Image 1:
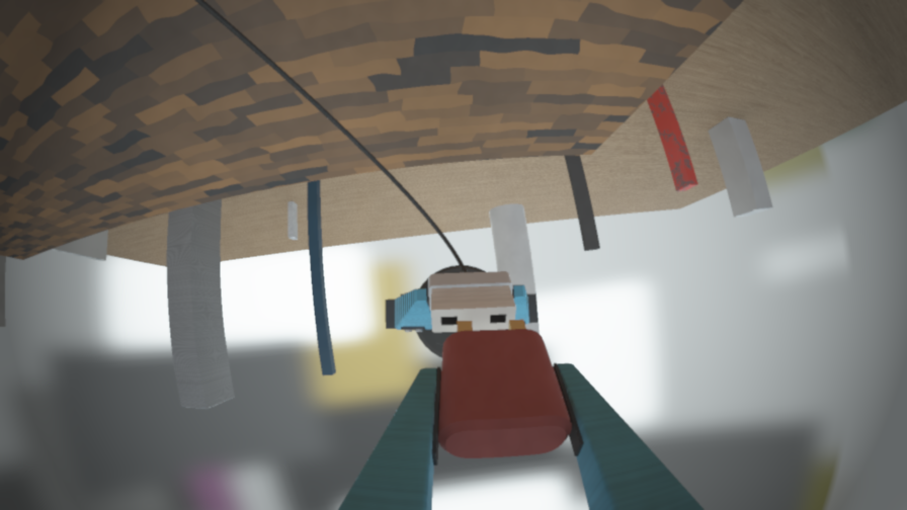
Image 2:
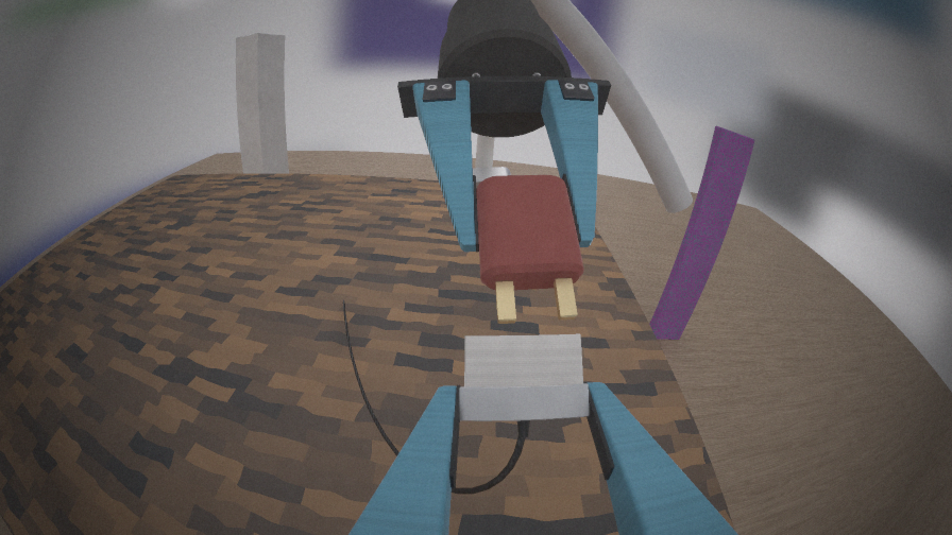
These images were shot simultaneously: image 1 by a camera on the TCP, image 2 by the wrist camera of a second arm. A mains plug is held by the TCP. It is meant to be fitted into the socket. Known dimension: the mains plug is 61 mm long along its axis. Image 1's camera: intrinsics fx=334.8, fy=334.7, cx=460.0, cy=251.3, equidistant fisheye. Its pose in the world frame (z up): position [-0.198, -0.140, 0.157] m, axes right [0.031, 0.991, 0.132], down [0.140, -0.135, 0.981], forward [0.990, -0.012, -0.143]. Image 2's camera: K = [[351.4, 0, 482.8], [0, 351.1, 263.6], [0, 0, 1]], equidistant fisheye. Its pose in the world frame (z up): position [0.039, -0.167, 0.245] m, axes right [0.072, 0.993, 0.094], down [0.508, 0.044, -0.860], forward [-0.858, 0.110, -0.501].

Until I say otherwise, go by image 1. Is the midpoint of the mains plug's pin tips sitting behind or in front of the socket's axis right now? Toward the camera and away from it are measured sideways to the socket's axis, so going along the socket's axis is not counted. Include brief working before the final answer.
Image 1: tip at (490, 323), socket at (473, 319)
Image 2: tip at (538, 320), socket at (521, 339)
Let g be the gap along the axis, d the offset away from image 1's camera, and s the offset to the right in image 1
s ≈ 6.9 mm
In image 1 it looks 2.5 mm out along the axis: 0.66 g + 0.75 d - 0.03 s = 2.5
In image 2 it looks 6.4 mm out along the axis: 0.99 g + 0.16 d - 0.04 s = 6.4
Solving: g = 7.2 mm, d = -2.7 mm
Final answer: In front

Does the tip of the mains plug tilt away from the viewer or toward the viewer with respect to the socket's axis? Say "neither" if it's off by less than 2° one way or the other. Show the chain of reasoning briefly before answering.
Tip at (490, 323)
50 mm back along its center line: (503, 415)
If it were straight, that would be at (509, 423)
The difference has a component of 8.4 px toward the viewer
At about 1.58 px/mm, that's 8.4 / 1.58 = 5.3 mm
Its back end leans asin(5.3 / 50) = 6° that way, so its tip points away from the viewer
Final answer: Away

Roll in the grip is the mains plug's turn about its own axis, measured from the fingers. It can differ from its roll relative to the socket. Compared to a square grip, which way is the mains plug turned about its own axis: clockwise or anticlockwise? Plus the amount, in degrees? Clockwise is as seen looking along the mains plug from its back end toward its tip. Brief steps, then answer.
Across its tip, its midline runs from (457, 324) to (523, 322)
Square in the fingers, that would run from (457, 324) to (523, 322)
So it's rolled about 0°
Final answer: 0°

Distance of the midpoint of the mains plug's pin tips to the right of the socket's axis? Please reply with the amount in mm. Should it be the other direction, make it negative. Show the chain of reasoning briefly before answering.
Tip at (490, 323), socket at (473, 319)
Gap along the axis ≈ 7.2 mm
Pushed straight in, it lands at (488, 312)
Its miss has a component of 15.4 px to the right
Scale that way ≈ 2.25 px/mm
Offset = 15.4 / 2.25 = 6.8 mm
Final answer: 6.8

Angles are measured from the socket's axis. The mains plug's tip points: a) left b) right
b

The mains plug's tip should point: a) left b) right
a

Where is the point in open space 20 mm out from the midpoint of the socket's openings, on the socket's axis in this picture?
(478, 352)

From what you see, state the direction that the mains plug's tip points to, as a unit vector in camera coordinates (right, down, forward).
[-0.01, -0.40, 0.92]

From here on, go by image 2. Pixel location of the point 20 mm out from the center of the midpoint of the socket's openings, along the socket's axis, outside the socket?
(520, 282)

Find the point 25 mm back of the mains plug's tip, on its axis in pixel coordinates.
(530, 258)

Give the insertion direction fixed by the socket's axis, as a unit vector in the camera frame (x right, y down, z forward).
[0.00, 0.93, -0.38]

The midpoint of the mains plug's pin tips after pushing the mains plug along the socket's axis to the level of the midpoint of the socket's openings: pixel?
(538, 340)
